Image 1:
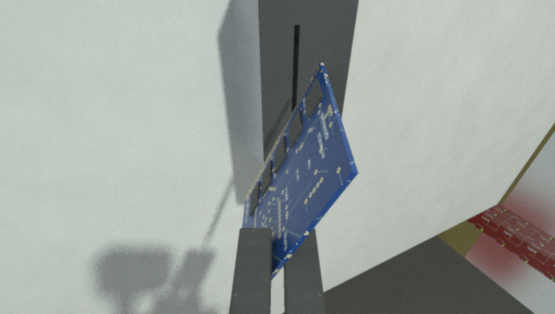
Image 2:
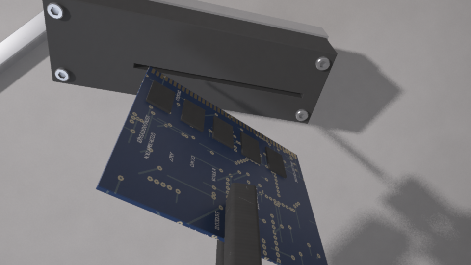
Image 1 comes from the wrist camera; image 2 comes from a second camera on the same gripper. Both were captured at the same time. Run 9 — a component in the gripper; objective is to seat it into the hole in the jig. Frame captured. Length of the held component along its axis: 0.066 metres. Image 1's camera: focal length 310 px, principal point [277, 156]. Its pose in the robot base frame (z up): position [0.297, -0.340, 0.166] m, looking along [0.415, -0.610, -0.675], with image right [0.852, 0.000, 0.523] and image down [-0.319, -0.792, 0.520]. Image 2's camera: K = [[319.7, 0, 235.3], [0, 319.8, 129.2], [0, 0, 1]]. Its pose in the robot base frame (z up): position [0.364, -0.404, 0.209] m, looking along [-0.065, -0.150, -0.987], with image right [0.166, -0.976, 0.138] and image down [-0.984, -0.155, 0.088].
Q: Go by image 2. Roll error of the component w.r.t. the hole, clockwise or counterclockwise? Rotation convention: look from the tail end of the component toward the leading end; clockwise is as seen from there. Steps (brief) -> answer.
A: Across its leading end, its midline runs from [153, 69] to [292, 154]
Matched to the hole, that would run from [142, 101] to [310, 129]
So it's rolled about 24° clockwise
=> Clockwise

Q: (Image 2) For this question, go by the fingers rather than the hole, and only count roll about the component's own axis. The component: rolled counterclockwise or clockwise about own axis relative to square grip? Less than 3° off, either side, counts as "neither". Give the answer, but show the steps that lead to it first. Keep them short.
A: Across its leading end, its midline runs from [153, 69] to [292, 154]
Square in the fingers, that would run from [142, 101] to [310, 129]
So it's rolled about 24° clockwise
=> Clockwise

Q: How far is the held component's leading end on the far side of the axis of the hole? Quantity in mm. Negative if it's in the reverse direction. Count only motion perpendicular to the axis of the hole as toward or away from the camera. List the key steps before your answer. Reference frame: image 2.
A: Image 2: leading end at [230, 116], hole at [221, 81]
Image 1: leading end at [278, 140], hole at [293, 112]
Let g be the gap along the axis, d the offset away from image 2's camera, and s the offset to the right in image 2
s ≈ 3.7 mm
In image 2 it looks 15.5 mm out along the axis: 0.46 g + 0.89 d - 0.02 s = 15.5
In image 1 it looks -8.2 mm across the axis (right is positive): -1.0 d + 0.1 s = -8.2
Solving: g = 17.3 mm, d = 8.6 mm
=> +8.6

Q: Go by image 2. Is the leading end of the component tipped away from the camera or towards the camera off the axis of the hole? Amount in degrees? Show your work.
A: If it were straight, the component would be seen about 34° from end-on
It's seen about 34° from end-on
Its tail end leans 34 - 34 = 0°
=> 0°
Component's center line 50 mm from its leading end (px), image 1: [278, 225]
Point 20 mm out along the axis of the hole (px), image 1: [295, 134]
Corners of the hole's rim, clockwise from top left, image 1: [294, 28], [299, 28], [293, 173], [289, 173]
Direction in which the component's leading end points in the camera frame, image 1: [0.00, -0.61, 0.79]
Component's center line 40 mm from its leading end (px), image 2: [231, 179]
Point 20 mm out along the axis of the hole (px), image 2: [221, 103]
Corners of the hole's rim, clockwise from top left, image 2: [136, 63], [301, 93], [299, 97], [136, 68]
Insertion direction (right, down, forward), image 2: [-0.03, -0.59, 0.81]
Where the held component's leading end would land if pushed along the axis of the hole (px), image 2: [229, 97]
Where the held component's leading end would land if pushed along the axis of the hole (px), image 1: [278, 121]

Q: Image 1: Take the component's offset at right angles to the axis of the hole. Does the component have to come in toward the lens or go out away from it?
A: in

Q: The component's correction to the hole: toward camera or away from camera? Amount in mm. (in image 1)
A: Toward camera, 4.9 mm.
